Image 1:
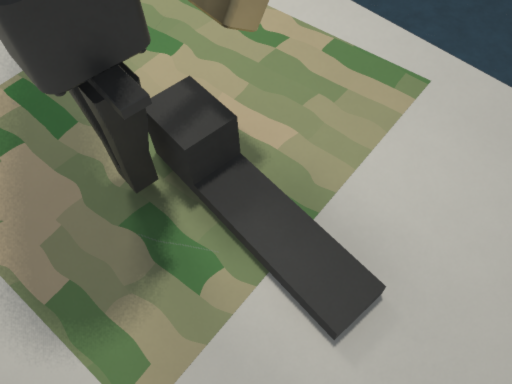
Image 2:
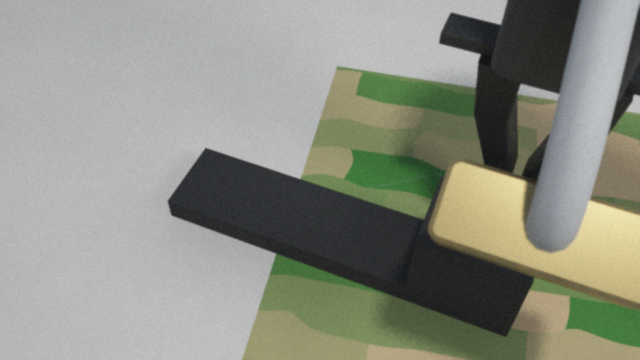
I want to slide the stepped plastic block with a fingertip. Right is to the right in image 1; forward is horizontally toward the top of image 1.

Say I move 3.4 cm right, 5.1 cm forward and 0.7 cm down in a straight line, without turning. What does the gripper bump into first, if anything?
The stepped plastic block
